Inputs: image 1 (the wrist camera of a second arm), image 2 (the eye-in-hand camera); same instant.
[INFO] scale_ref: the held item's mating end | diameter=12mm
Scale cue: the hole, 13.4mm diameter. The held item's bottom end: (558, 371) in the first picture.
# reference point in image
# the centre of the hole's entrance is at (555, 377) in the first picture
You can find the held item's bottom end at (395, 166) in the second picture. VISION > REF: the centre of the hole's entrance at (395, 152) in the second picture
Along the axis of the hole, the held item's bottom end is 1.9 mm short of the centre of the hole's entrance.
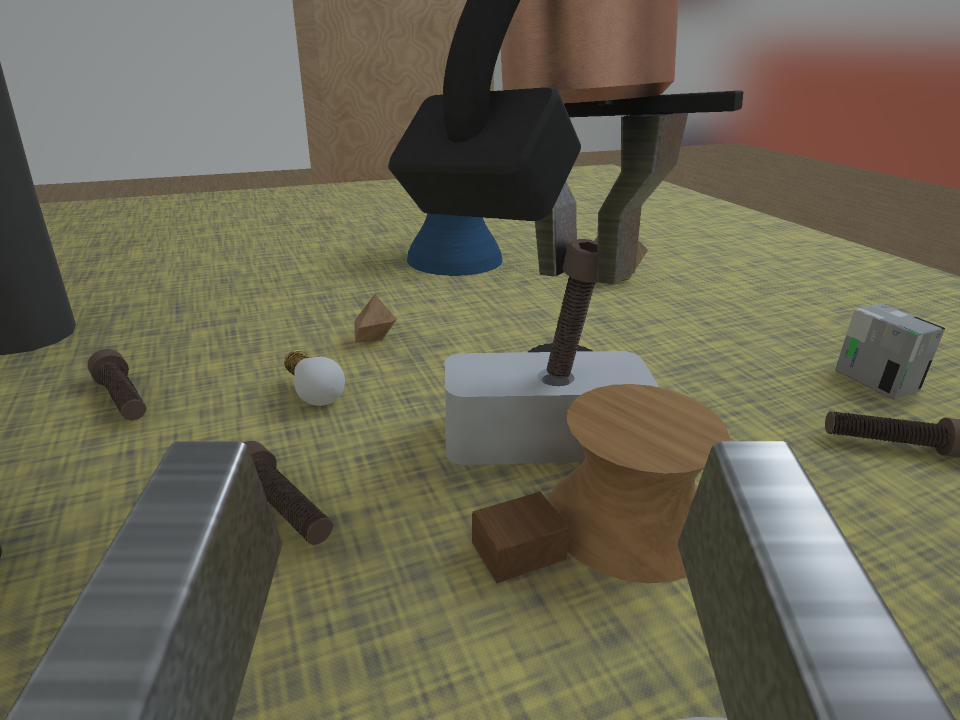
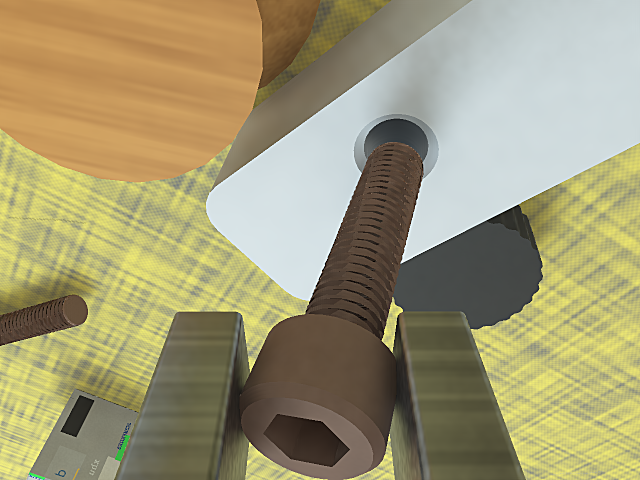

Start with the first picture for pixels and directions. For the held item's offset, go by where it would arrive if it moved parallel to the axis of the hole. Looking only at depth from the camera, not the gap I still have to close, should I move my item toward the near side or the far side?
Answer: Toward the near side.

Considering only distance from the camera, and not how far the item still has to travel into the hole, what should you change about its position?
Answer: Move it closer to the camera

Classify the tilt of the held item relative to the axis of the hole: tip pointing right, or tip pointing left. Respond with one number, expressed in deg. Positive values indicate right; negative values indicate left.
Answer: -8

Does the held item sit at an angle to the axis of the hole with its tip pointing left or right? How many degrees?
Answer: 8° left

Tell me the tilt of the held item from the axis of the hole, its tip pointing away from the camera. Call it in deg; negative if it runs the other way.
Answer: +5

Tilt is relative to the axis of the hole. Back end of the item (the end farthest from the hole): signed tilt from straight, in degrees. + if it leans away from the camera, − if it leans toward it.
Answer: -5°
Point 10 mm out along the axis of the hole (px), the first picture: (557, 358)
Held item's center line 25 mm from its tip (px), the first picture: (569, 326)
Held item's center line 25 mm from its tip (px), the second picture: (371, 239)
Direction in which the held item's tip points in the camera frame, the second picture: [0.27, -0.61, 0.75]
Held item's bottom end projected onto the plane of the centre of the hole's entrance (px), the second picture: (395, 161)
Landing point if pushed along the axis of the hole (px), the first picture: (557, 375)
